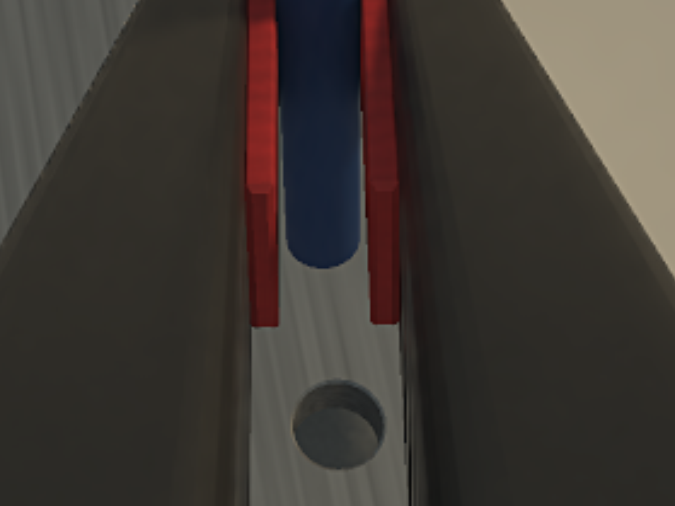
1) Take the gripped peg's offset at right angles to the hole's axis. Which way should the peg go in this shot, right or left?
It should go right.

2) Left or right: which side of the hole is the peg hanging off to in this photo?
left

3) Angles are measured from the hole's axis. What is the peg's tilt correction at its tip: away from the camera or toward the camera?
The tip needs 8° away from the camera.

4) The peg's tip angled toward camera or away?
toward

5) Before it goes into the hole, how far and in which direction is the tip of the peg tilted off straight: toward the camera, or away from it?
8° toward the camera

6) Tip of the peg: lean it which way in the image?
Left

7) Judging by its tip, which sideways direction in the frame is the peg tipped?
Right

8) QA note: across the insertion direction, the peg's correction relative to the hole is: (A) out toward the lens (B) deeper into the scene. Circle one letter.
A

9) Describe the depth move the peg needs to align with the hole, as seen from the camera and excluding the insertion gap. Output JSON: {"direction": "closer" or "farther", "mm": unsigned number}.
{"direction": "closer", "mm": 3}

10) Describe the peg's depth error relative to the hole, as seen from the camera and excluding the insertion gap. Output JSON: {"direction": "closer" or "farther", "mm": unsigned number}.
{"direction": "farther", "mm": 3}
